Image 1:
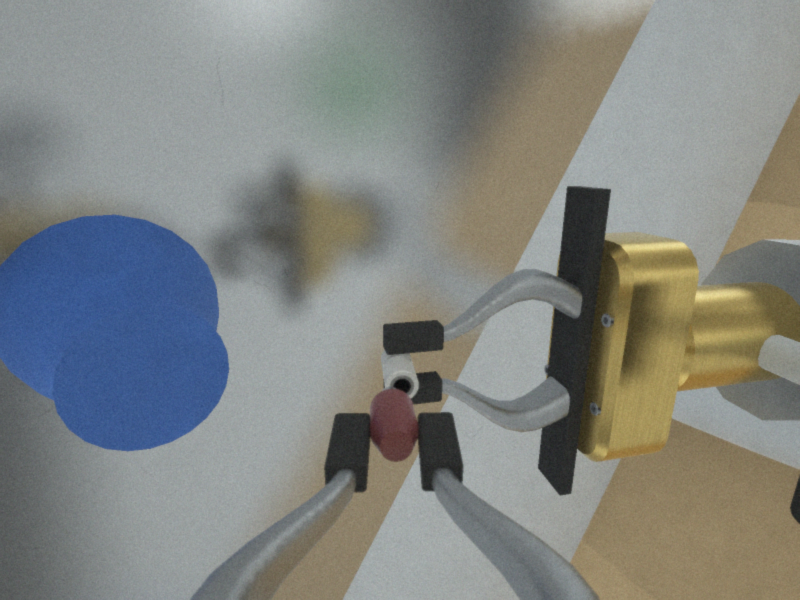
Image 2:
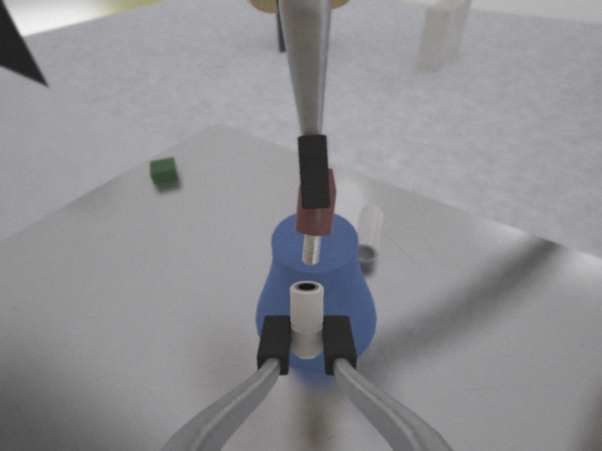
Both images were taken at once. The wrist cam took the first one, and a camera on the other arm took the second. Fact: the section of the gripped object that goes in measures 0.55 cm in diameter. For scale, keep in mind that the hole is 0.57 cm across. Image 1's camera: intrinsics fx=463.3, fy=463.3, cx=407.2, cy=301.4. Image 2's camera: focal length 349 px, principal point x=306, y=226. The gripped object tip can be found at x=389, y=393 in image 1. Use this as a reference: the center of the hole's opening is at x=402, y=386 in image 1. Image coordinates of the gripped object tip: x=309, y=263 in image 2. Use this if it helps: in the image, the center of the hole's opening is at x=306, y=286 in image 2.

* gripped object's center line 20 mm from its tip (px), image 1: x=393, y=423
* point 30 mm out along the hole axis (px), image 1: x=413, y=440
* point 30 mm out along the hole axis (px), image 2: x=306, y=195
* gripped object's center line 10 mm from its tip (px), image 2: x=313, y=234
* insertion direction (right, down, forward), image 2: [0.00, 0.97, 0.22]
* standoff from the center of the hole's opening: 6.5 mm
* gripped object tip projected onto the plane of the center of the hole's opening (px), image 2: x=309, y=281
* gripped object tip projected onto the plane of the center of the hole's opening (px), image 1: x=387, y=384
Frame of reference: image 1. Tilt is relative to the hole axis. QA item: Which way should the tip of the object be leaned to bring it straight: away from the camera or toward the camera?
The tip should be leaned 6° toward the camera.
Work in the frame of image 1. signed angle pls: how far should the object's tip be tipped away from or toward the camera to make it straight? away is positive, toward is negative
-6°
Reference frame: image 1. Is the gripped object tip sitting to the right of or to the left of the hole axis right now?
left
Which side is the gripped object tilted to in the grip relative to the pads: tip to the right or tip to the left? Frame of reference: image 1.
left
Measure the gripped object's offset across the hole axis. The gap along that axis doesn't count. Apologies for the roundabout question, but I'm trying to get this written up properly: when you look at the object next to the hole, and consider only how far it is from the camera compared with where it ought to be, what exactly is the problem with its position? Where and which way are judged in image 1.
It's too close to the camera
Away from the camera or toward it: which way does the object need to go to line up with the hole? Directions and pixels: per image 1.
away
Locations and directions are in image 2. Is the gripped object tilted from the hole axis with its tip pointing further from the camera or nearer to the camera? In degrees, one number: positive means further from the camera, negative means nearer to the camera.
-1
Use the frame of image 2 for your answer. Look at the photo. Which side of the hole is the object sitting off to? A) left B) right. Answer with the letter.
B
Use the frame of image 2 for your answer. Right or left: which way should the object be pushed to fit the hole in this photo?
It should be pushed to the left.
